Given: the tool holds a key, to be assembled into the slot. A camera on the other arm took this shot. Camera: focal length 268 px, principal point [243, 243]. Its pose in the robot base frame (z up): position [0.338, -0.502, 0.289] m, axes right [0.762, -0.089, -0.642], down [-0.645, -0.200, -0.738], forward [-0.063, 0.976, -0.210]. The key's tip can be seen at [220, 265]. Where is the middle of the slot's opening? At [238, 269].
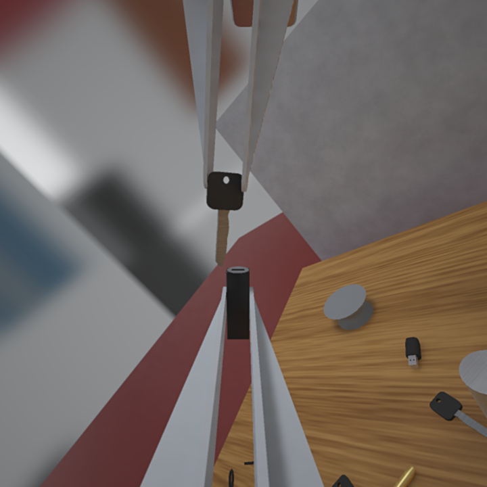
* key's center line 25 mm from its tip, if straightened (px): [220, 224]
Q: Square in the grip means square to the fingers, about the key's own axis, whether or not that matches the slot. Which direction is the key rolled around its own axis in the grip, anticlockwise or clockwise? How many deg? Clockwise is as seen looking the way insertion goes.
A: Can't tell exactly from this view: somewhere between 12 degrees anticlockwise and 51 degrees anticlockwise. A closer look or another angle would help.
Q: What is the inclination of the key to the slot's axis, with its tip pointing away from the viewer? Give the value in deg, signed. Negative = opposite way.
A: 1
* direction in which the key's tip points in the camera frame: [-0.08, 0.97, 0.22]
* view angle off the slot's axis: 73 degrees
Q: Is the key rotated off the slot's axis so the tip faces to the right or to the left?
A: left
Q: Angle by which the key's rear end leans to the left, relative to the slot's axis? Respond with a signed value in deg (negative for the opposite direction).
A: -4
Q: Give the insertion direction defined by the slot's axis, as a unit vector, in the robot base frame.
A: [-0.64, 0.00, -0.76]
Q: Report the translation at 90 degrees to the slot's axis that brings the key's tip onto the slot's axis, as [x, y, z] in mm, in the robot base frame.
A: [7.9, 0.7, -6.7]
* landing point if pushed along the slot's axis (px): [221, 270]
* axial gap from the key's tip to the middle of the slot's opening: 0.3 cm
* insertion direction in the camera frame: [0.00, 0.98, 0.20]
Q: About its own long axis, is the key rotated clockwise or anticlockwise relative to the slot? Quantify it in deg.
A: Unclear from this view: somewhere between 12 degrees anticlockwise and 51 degrees anticlockwise. I'd look again from closer, or from another side.
